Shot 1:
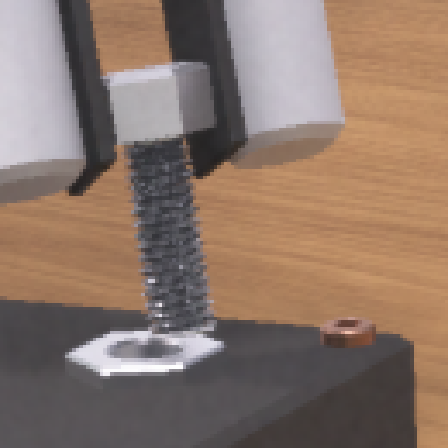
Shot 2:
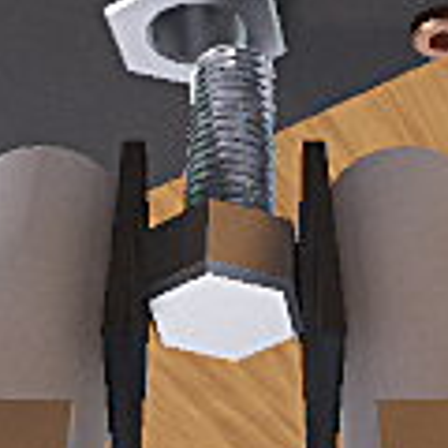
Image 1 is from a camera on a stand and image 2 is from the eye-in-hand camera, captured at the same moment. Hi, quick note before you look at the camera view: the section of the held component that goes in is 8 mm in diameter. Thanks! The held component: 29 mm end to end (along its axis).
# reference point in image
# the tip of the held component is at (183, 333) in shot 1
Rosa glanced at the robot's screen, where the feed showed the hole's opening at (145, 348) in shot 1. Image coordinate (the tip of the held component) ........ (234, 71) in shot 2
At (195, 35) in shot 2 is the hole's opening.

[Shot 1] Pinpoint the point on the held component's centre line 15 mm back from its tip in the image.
(163, 197)

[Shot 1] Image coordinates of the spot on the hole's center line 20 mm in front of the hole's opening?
(132, 170)

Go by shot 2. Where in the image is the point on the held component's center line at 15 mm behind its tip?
(228, 191)

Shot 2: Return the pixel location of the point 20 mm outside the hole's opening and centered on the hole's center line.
(192, 218)

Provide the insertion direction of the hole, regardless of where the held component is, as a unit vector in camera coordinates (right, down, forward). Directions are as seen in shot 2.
[0.00, -0.79, 0.62]

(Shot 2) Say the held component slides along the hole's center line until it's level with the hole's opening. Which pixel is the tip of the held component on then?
(234, 55)

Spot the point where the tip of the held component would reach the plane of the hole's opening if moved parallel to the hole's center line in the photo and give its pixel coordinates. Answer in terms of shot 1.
(184, 350)

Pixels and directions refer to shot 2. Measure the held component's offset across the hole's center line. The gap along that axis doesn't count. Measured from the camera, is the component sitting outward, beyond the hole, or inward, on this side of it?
Outward

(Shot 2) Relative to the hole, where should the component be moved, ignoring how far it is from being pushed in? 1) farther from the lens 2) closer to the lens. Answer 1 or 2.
2

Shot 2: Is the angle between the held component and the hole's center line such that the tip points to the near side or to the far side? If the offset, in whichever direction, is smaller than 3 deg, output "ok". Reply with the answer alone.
Far side

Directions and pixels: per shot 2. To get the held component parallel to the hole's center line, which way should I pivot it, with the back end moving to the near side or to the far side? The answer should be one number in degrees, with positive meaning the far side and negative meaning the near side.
9

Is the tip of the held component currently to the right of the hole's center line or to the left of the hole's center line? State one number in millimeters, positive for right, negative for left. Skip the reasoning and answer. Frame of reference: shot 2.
3.7

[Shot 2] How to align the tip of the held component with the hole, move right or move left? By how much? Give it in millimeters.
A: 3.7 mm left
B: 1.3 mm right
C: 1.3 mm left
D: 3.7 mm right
A

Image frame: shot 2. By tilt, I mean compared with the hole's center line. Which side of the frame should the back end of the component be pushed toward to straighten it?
Right

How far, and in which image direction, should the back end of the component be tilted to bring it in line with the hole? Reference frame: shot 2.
2° to the right
